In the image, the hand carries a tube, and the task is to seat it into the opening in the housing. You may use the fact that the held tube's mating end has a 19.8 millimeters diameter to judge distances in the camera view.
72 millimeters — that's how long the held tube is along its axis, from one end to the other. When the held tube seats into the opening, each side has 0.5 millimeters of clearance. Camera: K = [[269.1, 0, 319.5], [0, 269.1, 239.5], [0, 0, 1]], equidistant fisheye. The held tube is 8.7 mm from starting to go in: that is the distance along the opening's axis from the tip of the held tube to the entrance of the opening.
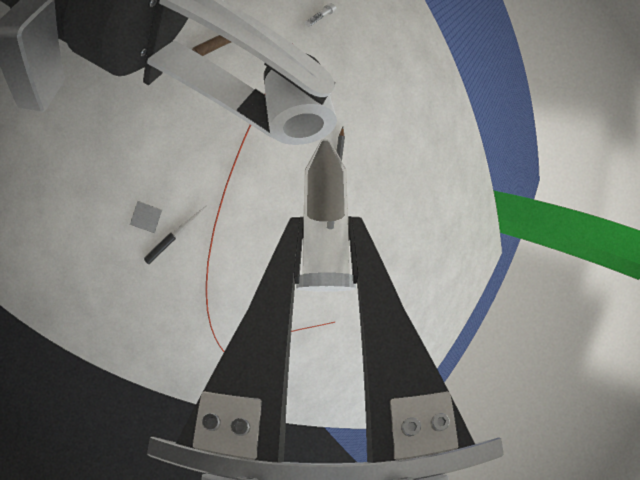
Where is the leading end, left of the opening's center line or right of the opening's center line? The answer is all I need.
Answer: right

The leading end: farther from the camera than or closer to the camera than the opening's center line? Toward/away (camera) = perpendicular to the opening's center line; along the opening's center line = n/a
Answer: farther

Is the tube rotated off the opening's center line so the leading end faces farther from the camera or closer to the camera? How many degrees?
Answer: 4.8° farther

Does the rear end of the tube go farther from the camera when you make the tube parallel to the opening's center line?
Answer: yes

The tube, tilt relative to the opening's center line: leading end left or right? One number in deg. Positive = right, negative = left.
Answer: +10.4

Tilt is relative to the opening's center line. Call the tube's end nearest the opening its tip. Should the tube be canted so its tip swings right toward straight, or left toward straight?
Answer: Left
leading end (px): [325, 141]
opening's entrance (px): [303, 126]
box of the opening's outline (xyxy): [283, 113, 323, 137]
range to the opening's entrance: 13.9 cm
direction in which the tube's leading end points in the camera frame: [0.00, -0.96, 0.27]
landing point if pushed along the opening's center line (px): [321, 128]
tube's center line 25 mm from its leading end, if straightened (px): [335, 185]
